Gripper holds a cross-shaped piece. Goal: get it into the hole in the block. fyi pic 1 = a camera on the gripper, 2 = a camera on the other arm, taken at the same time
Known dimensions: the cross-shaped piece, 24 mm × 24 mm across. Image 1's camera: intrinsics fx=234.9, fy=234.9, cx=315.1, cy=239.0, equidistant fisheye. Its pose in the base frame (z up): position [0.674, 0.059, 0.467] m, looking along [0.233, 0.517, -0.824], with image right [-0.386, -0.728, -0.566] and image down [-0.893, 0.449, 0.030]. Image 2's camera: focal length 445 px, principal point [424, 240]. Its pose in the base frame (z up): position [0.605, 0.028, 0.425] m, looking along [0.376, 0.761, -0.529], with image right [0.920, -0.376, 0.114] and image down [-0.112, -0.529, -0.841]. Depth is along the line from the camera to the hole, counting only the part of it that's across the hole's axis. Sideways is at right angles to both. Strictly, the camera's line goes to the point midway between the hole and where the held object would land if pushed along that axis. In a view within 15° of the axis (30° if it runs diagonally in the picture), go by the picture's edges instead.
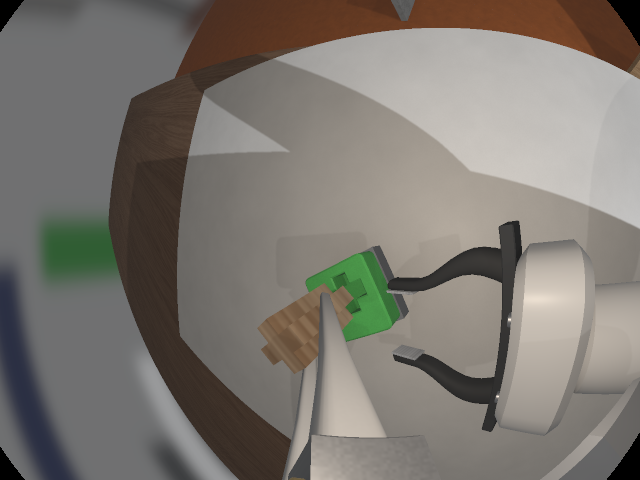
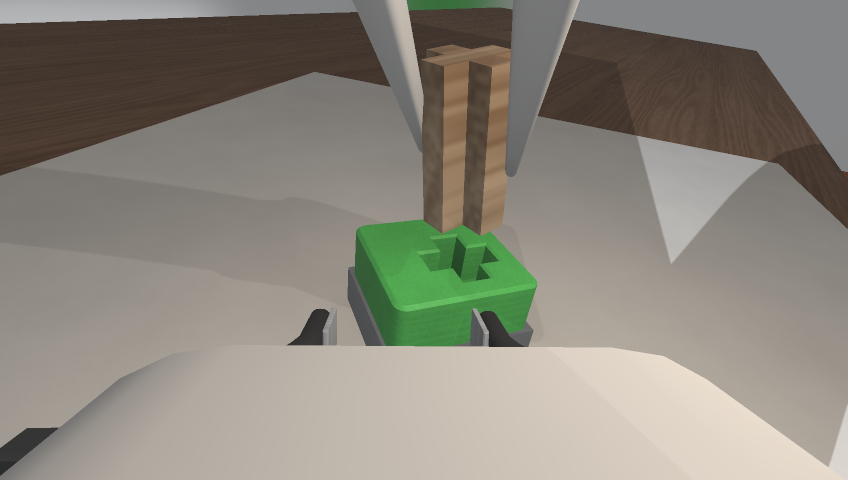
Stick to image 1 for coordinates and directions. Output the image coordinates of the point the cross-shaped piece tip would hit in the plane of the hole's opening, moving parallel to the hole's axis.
[347, 297]

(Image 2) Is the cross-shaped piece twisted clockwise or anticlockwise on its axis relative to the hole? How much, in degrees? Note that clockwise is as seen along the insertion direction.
16 degrees anticlockwise

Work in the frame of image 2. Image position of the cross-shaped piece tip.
[463, 213]

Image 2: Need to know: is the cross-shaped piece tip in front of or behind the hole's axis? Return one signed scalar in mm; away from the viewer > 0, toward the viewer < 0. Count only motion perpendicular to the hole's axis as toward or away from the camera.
-1

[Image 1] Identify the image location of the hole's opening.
[345, 294]

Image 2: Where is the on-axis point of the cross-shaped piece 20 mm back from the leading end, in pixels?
[466, 152]

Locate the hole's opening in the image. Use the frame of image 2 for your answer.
[460, 256]

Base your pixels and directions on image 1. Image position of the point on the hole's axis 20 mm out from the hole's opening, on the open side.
[328, 303]

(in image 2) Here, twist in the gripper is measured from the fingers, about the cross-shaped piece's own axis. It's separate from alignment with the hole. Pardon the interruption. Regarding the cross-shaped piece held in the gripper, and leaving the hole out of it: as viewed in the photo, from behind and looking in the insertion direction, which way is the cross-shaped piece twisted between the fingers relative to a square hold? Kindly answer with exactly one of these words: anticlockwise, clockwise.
clockwise

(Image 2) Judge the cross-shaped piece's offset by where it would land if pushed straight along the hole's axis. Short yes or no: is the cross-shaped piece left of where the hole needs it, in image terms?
Yes

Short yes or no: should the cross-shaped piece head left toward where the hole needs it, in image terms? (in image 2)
No

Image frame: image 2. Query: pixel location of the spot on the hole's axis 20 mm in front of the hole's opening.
[470, 201]

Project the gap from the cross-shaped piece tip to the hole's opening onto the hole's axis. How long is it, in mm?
16 mm

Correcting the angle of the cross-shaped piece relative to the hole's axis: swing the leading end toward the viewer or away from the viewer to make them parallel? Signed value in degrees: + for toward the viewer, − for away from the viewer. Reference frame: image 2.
4

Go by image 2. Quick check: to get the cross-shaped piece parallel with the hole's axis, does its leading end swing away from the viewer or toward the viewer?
Toward

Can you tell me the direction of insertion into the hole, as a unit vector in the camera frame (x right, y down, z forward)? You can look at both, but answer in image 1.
[0.57, -0.03, 0.82]

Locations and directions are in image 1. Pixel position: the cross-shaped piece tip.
[333, 304]

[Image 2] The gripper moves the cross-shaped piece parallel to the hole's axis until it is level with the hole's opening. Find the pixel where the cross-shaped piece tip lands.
[455, 257]

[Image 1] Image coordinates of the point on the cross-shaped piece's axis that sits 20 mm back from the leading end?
[314, 320]
